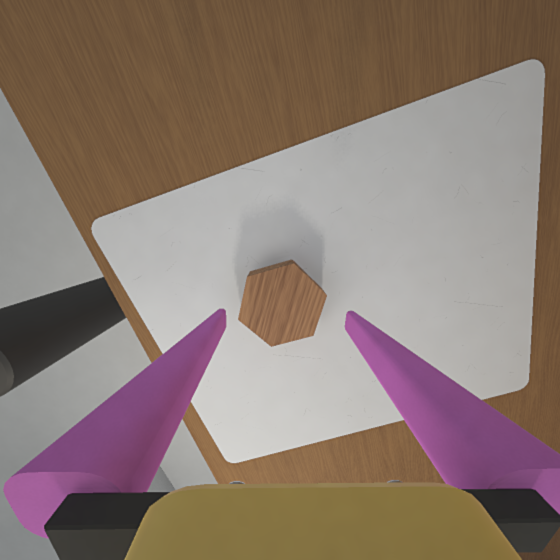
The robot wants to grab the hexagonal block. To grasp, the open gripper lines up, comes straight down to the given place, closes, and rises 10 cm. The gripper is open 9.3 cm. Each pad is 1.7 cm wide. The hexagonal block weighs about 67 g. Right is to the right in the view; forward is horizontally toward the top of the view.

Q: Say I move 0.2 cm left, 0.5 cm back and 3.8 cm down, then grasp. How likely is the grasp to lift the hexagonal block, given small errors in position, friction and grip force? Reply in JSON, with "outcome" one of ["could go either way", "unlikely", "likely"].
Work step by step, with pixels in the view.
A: Open fingertips: [234, 303] and [329, 305]
Their height above the table: 1.7 cm
Way in: clear.
The fingers overlap it by 0.4 cm from their tips.
Width at the pads: 8.1 cm
Once gripped, the pads press on it about 10° from head-on.
Weight: about 67 g
Center of mass: [281, 303], 0.1 cm horizontally from the middle of where it's gripped
The pads can hold that.
Answer: {"outcome": "likely"}

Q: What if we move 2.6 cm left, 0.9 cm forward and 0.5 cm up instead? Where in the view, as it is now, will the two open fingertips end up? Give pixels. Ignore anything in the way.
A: [187, 310] and [313, 312]

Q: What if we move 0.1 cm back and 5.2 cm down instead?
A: [238, 295] and [328, 296]

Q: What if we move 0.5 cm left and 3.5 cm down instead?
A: [229, 300] and [327, 302]

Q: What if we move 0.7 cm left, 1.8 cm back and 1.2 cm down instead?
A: [223, 331] and [330, 332]

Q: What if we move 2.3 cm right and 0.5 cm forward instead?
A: [256, 312] and [375, 314]

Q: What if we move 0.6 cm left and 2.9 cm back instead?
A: [221, 350] and [334, 351]

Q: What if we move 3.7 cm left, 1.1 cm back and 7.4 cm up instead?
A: [96, 426] and [317, 426]

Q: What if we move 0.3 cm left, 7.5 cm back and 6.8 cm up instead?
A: [200, 501] and [369, 499]
